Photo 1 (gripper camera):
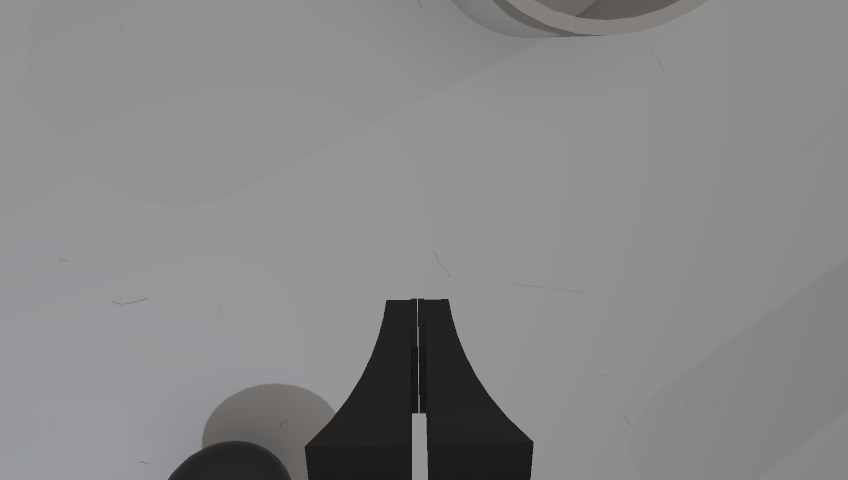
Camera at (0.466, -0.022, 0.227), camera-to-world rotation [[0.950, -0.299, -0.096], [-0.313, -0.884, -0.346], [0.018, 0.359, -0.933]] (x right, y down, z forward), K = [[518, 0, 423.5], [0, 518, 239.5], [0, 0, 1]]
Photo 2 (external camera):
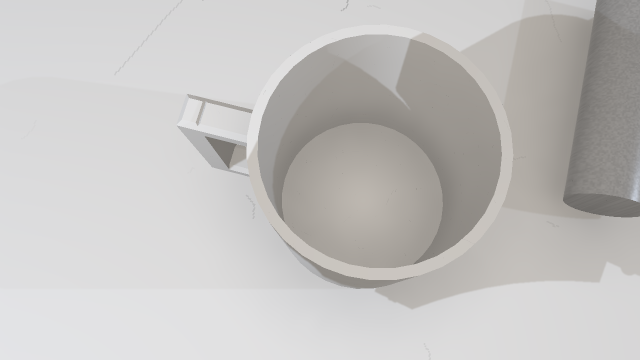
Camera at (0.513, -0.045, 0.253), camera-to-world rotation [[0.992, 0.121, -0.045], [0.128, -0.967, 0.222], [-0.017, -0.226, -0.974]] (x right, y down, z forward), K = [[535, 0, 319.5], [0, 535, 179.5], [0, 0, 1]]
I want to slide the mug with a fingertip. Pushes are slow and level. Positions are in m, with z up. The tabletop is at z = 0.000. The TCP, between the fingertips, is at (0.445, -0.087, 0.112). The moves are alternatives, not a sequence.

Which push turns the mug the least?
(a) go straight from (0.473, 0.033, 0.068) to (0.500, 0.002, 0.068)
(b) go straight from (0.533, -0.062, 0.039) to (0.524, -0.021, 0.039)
(b)

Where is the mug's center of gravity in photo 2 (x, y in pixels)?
(353, 179)
